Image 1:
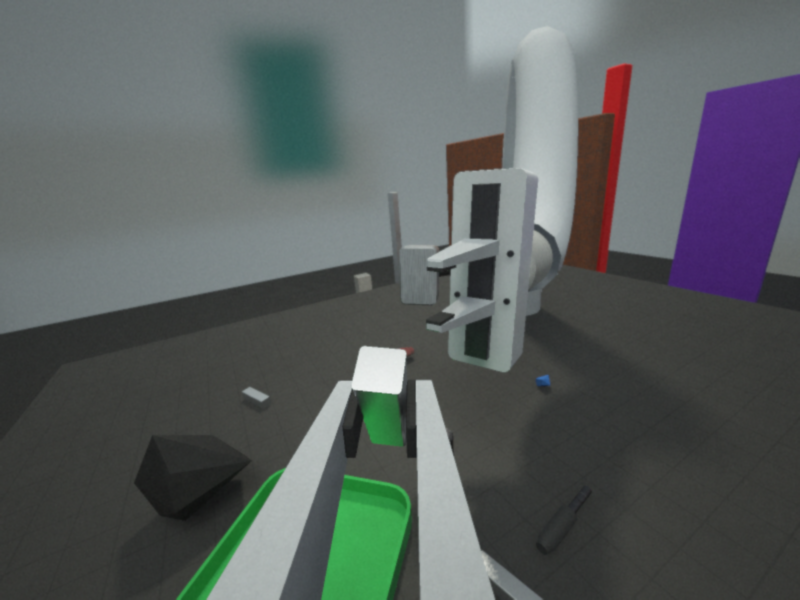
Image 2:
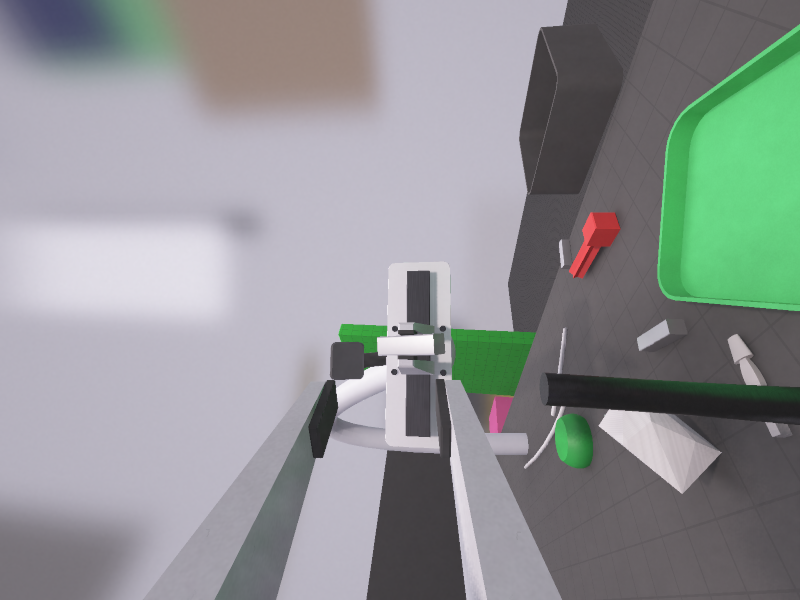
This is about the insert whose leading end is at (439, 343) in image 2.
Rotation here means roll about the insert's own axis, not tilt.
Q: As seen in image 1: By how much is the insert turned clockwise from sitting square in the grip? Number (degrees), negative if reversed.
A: 7
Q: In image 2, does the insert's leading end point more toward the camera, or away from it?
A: Toward
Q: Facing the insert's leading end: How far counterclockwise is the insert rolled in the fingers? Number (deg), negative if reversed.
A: 7
